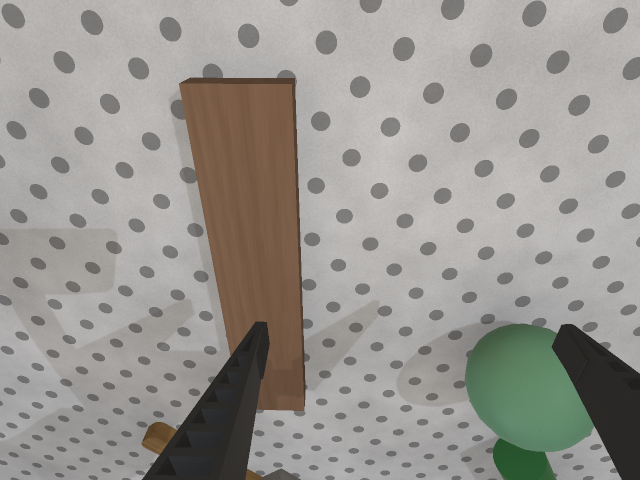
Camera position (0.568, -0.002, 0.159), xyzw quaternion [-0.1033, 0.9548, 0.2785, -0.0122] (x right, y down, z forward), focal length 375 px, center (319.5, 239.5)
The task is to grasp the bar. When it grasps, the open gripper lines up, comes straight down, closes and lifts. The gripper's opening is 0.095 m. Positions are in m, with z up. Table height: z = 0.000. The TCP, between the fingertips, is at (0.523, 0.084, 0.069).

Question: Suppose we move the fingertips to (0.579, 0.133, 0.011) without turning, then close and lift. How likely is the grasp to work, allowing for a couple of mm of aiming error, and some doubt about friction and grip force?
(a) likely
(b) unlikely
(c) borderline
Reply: c
